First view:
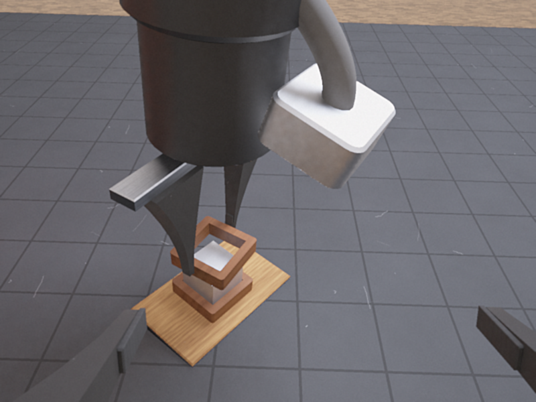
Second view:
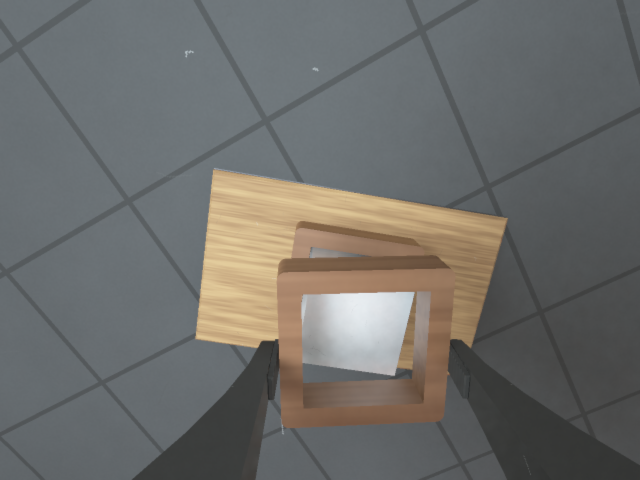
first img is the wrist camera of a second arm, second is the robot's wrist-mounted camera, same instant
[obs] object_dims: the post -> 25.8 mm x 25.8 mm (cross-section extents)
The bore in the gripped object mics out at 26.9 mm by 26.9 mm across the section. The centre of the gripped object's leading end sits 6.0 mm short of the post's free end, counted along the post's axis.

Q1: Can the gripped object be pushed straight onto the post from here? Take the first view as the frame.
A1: No. Turn the gripped object 10 degrees clockwise, as seen from its tail end. Move the gripped object 0.8 mm left and 0.7 mm farther from the camera. Then push it straight on.
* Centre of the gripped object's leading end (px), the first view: (214, 256)
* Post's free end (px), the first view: (213, 262)
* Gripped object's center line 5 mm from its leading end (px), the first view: (214, 251)
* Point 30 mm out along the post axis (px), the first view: (213, 226)
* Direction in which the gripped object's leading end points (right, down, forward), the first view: [-0.06, 0.74, 0.67]
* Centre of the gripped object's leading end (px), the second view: (358, 330)
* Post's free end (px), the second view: (355, 323)
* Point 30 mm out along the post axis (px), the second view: (372, 397)
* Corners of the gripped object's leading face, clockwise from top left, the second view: (278, 258), (440, 254), (430, 395), (282, 401)
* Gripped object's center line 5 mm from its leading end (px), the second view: (361, 341)
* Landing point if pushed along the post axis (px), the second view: (356, 319)
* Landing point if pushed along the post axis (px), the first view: (214, 263)
